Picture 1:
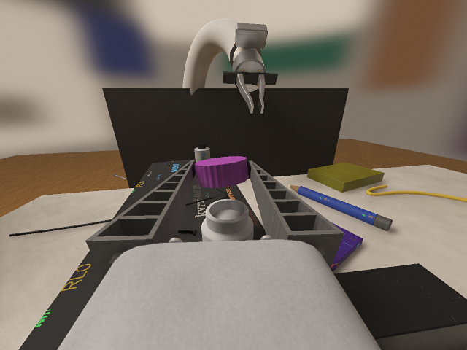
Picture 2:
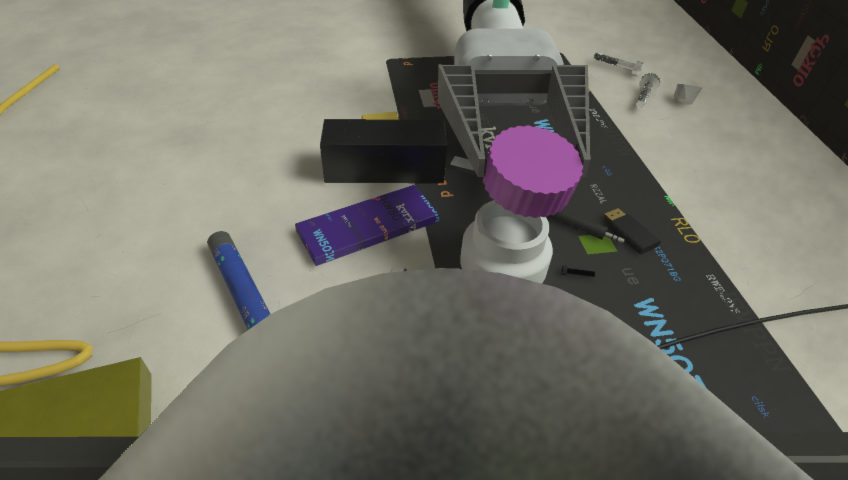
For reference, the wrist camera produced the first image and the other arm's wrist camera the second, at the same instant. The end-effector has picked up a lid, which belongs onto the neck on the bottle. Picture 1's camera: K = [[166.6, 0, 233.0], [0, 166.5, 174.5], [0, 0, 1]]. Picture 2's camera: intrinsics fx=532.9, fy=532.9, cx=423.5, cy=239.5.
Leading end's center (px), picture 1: (223, 179)
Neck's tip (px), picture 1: (227, 209)
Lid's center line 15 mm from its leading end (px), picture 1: (221, 165)
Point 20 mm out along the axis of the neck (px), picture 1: (226, 193)
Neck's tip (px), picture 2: (512, 221)
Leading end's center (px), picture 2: (526, 182)
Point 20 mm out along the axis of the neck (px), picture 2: (517, 198)
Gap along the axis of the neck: 34 mm
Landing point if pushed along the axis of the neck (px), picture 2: (517, 224)
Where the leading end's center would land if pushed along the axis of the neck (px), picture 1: (224, 207)

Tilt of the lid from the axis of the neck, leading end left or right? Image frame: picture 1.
Right

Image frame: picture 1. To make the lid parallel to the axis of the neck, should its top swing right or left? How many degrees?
5 deg right

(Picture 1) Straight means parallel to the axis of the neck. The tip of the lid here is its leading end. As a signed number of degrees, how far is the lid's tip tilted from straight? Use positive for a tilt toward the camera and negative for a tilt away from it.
+8°

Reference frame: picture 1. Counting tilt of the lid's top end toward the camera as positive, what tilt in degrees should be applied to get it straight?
8°

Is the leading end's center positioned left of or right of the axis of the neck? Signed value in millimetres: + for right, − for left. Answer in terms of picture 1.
-3

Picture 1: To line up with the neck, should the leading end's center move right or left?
Right

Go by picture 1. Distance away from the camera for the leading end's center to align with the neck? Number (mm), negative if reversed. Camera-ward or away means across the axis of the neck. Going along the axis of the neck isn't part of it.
-3

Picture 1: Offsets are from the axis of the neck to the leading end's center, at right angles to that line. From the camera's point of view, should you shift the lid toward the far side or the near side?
The near side
